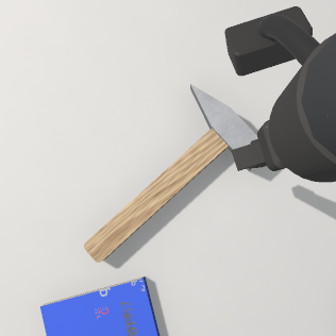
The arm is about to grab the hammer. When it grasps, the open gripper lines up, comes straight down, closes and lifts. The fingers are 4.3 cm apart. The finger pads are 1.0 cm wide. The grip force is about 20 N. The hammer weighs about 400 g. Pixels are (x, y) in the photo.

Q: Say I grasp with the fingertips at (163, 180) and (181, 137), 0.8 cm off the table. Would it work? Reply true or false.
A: false
